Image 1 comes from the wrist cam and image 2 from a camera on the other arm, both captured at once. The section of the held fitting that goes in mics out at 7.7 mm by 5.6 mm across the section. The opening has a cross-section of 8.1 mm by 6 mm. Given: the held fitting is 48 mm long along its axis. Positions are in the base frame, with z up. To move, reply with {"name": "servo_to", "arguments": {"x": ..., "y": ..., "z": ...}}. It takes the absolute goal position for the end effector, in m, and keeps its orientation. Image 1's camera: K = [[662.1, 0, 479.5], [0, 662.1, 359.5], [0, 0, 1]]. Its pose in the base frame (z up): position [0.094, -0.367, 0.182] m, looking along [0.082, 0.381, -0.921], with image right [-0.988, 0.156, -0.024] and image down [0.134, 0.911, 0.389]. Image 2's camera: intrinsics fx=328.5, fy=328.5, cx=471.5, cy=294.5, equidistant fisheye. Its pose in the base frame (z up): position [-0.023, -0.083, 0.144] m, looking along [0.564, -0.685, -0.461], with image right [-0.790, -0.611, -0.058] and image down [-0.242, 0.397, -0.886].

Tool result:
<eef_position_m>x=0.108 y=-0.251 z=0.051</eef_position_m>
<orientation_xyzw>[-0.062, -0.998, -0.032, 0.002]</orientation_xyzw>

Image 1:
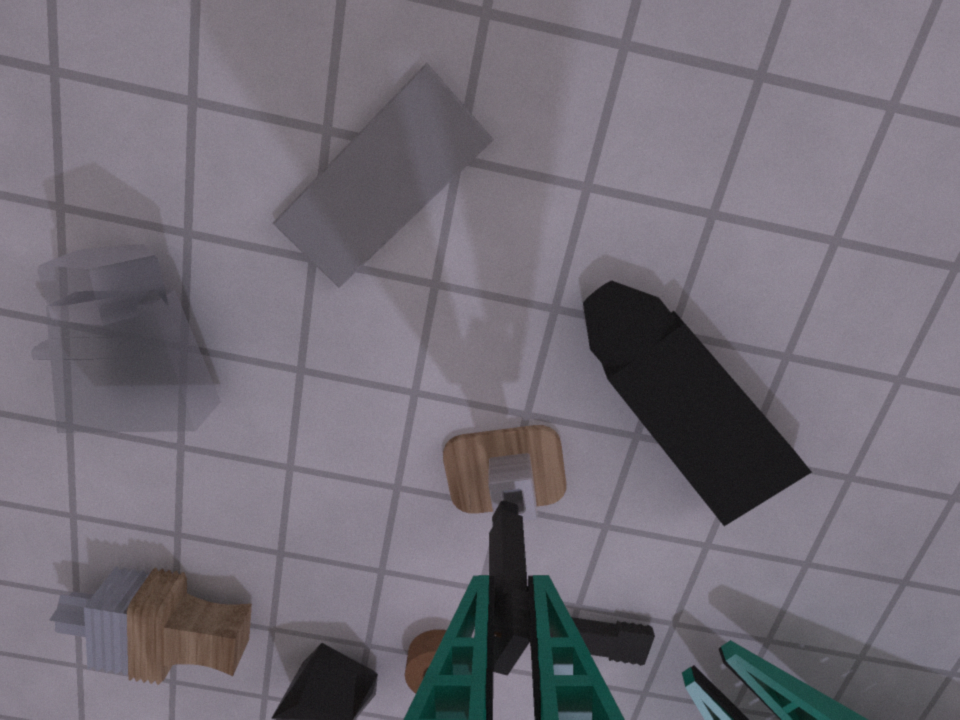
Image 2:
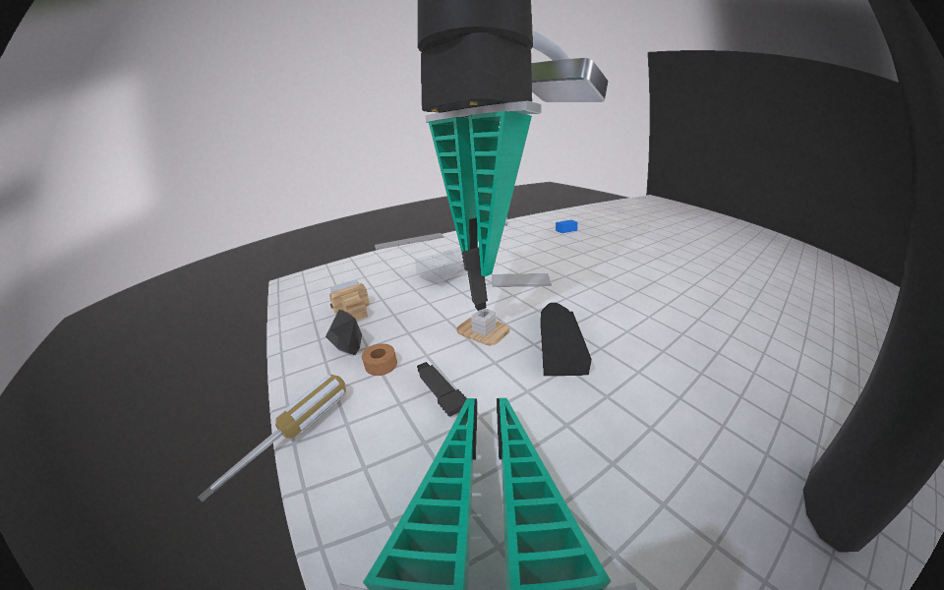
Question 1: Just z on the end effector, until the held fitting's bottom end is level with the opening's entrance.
{"name": "servo_to", "arguments": {"x": 0.108, "y": -0.251, "z": 0.047}}
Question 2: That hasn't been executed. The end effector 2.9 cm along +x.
{"name": "servo_to", "arguments": {"x": 0.137, "y": -0.251, "z": 0.051}}
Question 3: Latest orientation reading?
[-0.062, -0.998, -0.032, 0.002]
